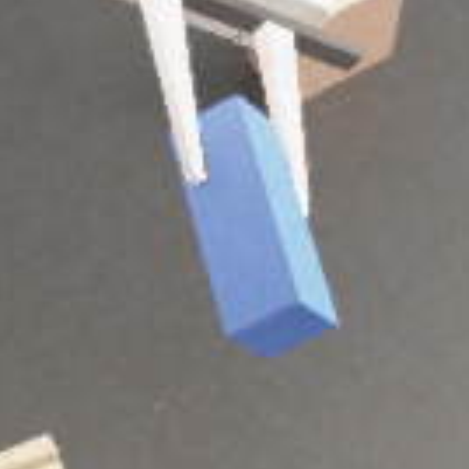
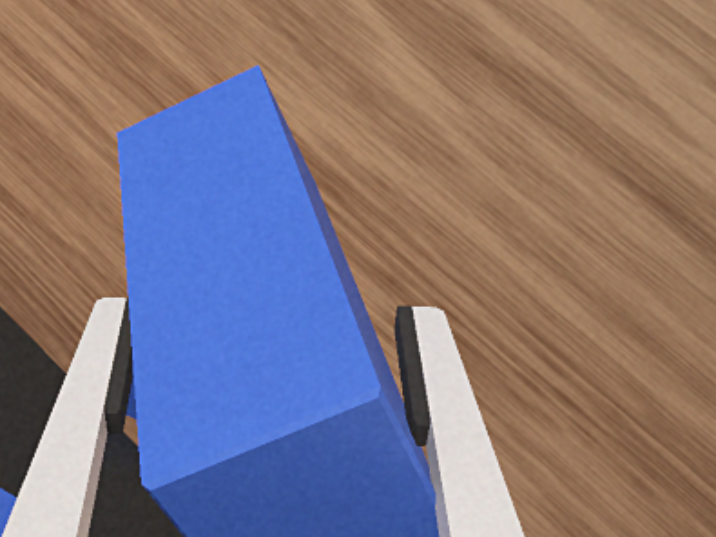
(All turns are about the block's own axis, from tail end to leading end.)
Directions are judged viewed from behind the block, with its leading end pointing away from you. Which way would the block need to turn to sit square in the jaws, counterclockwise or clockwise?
clockwise

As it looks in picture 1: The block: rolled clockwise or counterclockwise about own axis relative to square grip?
clockwise
